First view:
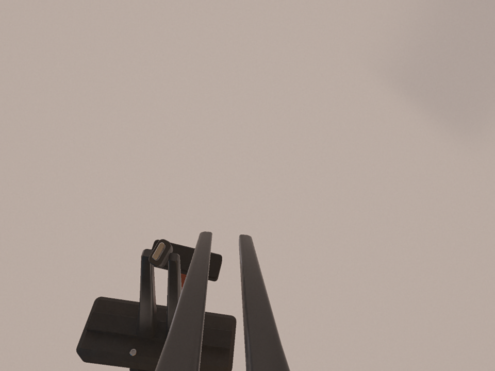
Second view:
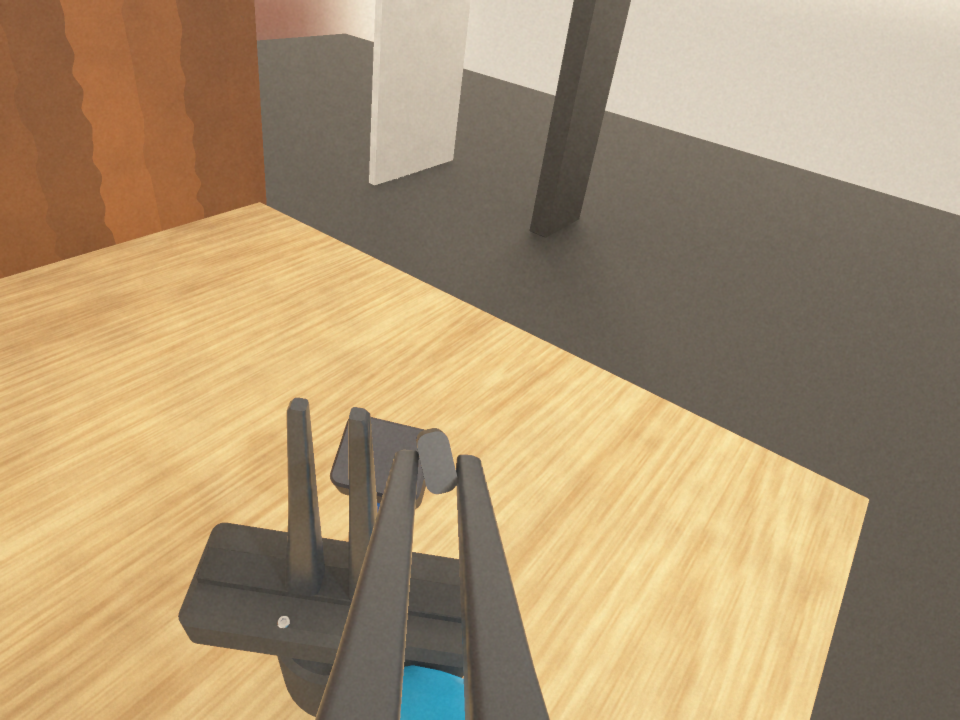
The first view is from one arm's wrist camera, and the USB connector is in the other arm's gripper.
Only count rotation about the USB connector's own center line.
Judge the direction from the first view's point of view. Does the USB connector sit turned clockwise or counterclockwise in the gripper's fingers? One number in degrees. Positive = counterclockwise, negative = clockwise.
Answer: -18

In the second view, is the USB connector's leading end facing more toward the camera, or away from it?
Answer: Away

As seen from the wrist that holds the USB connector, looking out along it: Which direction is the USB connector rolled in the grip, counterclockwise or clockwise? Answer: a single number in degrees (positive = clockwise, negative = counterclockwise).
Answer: -18
